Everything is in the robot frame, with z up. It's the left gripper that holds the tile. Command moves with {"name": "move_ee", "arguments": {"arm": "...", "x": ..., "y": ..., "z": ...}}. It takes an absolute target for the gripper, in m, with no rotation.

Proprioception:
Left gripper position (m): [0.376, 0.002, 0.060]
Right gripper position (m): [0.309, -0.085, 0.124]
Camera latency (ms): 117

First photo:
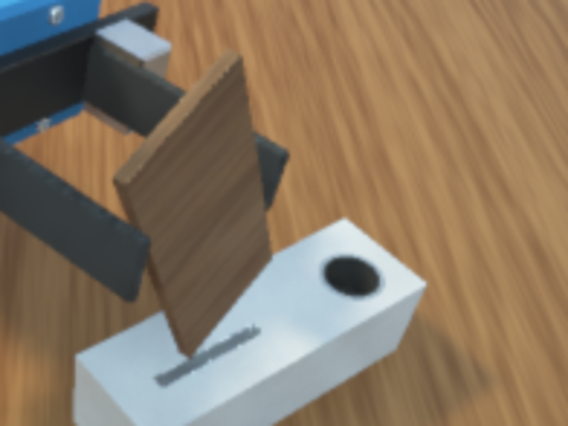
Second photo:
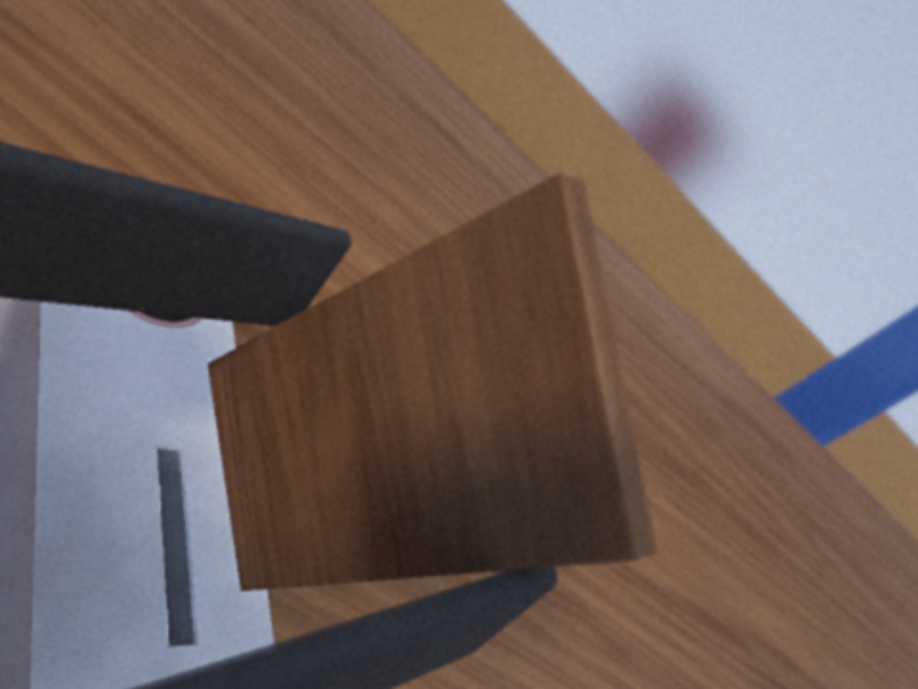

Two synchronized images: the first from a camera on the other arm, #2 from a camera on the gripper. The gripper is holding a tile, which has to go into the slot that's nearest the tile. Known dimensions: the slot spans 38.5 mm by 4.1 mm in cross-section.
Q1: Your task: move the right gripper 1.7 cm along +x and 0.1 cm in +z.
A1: {"name": "move_ee", "arguments": {"arm": "right", "x": 0.326, "y": -0.085, "z": 0.125}}

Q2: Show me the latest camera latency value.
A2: 117 ms

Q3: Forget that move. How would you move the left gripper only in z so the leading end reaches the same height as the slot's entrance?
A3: {"name": "move_ee", "arguments": {"arm": "left", "x": 0.376, "y": 0.002, "z": 0.039}}
